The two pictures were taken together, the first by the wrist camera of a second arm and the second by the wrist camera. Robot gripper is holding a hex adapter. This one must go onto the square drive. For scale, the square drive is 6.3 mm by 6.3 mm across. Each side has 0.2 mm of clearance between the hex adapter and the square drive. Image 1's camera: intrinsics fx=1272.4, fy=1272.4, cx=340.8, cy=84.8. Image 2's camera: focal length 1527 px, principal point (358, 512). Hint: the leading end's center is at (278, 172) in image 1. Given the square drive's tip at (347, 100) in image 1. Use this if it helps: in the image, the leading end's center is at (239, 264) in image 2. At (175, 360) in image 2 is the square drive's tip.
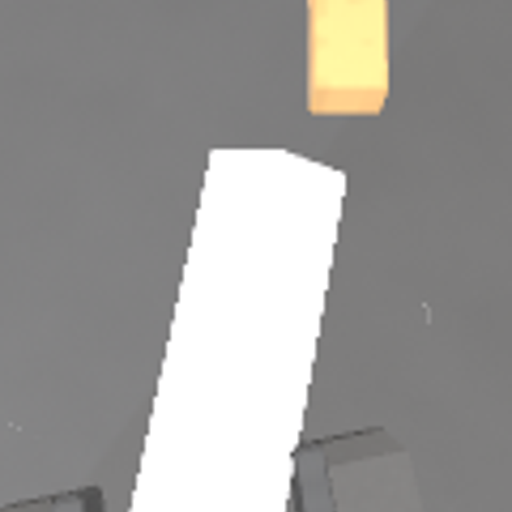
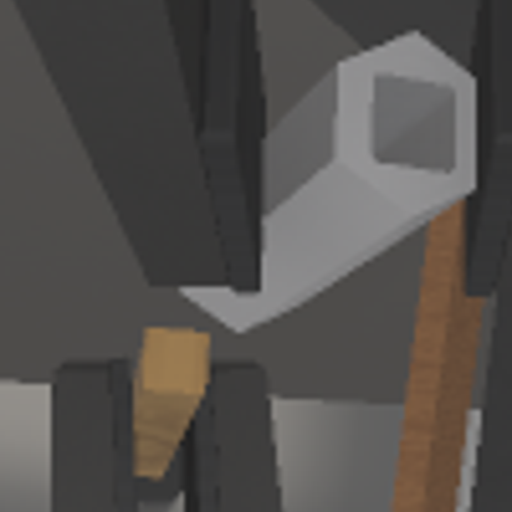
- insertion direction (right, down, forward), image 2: [-0.19, 0.10, 0.98]
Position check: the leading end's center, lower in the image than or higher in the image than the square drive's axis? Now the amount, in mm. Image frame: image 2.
higher, 9.2 mm
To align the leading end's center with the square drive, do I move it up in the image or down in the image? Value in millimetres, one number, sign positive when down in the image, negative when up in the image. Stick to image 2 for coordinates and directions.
+9.2
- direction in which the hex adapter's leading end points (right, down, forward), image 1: [0.17, -0.91, 0.37]
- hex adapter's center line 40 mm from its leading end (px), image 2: (399, 135)
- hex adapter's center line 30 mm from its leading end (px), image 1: (210, 506)
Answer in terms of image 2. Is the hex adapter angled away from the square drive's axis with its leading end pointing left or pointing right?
left
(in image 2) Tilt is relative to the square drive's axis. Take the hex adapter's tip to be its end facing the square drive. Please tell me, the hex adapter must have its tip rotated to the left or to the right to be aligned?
To the right.
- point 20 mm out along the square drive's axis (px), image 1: (352, 329)
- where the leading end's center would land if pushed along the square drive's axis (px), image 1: (278, 135)
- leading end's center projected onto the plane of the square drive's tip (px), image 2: (235, 273)
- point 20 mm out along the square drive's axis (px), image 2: (192, 316)
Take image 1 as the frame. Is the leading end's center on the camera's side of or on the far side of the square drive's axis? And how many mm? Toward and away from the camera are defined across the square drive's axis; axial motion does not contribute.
far side, 9.0 mm
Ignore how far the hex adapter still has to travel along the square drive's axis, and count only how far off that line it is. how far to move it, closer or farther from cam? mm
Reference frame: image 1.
closer, 9.0 mm
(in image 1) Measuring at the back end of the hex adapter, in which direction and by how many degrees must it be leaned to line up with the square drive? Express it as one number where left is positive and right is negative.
-11°
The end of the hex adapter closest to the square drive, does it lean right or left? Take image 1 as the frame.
It leans right.
